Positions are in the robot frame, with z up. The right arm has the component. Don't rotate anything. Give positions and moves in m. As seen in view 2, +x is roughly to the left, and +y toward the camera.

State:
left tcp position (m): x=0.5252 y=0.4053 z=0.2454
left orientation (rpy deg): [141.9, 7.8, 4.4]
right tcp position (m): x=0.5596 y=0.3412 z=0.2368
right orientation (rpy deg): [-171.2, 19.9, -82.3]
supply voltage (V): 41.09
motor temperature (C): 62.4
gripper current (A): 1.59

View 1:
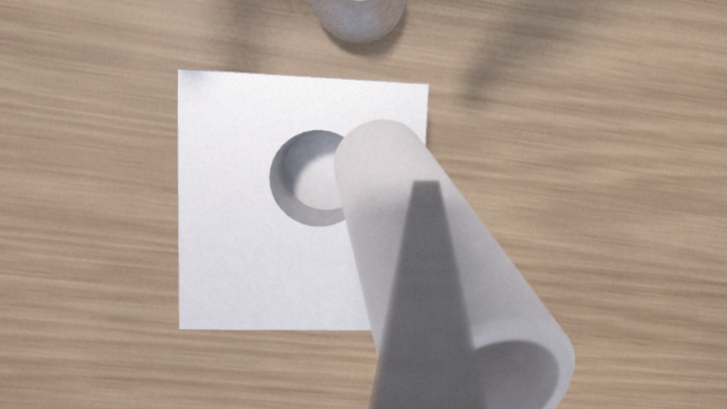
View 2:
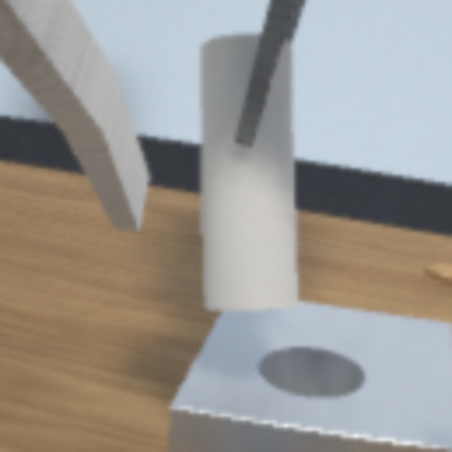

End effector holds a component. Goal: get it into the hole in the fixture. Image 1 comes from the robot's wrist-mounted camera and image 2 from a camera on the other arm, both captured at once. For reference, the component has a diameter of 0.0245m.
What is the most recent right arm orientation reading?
[-171.2, 19.9, -82.3]
